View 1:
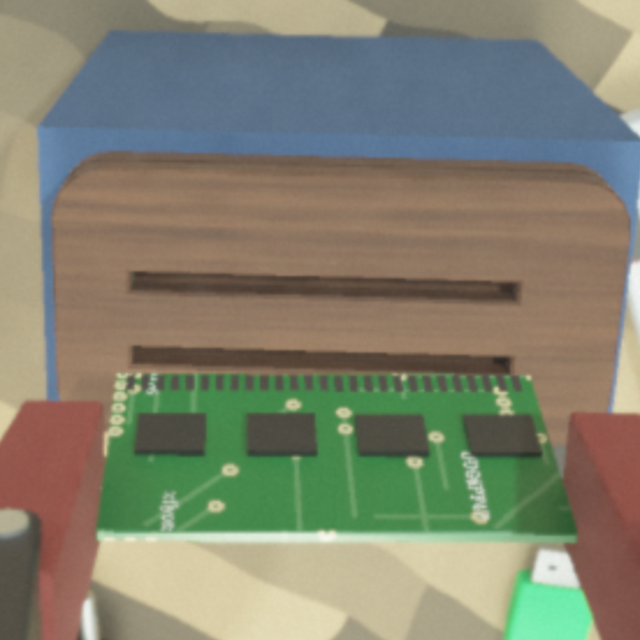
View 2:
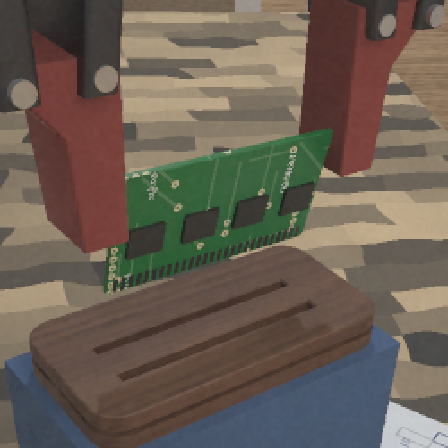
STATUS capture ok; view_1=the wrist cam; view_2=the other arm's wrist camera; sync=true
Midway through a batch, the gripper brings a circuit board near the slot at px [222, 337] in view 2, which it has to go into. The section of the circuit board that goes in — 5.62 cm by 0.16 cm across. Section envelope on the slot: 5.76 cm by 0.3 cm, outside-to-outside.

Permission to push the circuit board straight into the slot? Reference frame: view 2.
Not yet. Swing the circuit board's tail end 9° left and 9° away from the camera, pivoting on its leading end. Move the circuit board 4 mm right and 5 mm toward the camera. Then guide it straight in.
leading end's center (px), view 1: (323, 378)
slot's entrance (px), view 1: (320, 361)
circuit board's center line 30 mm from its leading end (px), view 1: (336, 531)
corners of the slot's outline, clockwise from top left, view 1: (130, 347), (512, 357), (510, 376), (130, 365)
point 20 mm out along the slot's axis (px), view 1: (324, 419)
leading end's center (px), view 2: (209, 261)
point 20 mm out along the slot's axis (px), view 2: (224, 268)
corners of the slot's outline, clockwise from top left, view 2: (116, 373), (307, 300), (315, 305), (123, 379)
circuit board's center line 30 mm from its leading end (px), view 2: (231, 155)
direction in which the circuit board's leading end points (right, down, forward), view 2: [-0.23, 0.64, 0.73]
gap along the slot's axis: 19 mm
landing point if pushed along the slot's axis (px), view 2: (208, 326)
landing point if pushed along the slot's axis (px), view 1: (319, 326)
